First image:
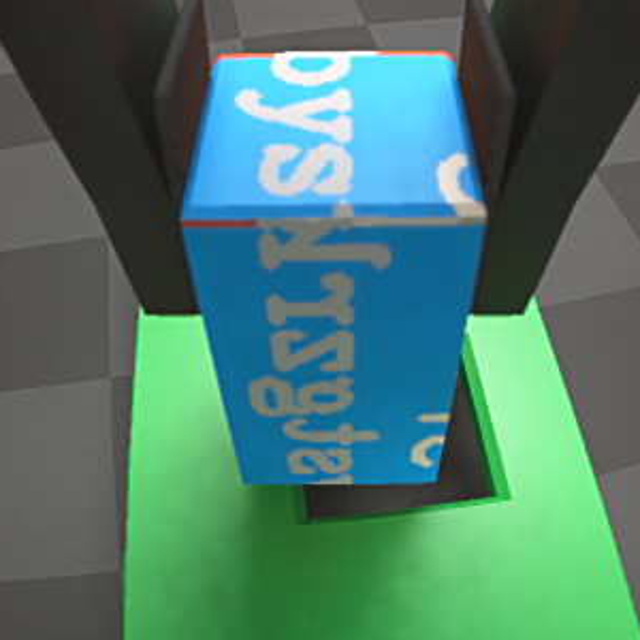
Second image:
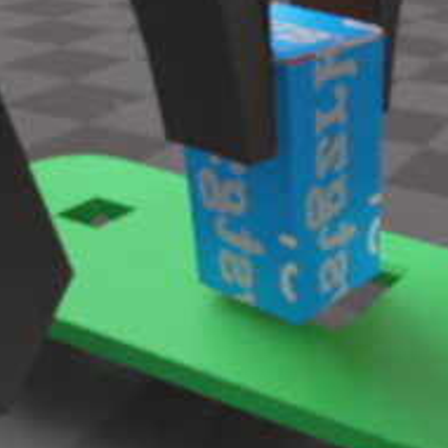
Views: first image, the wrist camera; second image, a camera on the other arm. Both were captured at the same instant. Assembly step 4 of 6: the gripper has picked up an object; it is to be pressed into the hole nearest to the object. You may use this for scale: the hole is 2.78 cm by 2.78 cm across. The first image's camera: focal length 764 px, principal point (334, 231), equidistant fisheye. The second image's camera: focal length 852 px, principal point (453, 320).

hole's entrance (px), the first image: (390, 422)
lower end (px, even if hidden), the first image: (338, 407)
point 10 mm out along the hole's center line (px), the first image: (394, 385)
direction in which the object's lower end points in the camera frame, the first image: [0.02, 0.71, 0.71]
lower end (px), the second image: (291, 280)
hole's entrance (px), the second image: (318, 279)
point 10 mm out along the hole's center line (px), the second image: (317, 238)
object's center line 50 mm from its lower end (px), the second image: (279, 39)
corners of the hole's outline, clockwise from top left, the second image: (226, 289), (300, 240), (404, 270), (339, 326)
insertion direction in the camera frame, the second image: [-0.07, 0.85, 0.52]
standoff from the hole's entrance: 2.9 mm
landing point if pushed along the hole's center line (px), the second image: (291, 292)
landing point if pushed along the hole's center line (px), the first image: (338, 416)

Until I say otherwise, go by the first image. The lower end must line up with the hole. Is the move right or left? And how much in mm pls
right, 7.8 mm

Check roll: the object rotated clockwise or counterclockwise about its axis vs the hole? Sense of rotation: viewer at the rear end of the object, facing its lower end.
clockwise

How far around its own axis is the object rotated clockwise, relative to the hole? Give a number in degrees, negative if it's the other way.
6.0

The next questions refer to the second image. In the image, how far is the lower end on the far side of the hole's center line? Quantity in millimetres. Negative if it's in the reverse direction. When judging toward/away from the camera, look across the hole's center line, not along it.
-5.3

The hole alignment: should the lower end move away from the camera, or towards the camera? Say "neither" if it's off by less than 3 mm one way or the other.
away
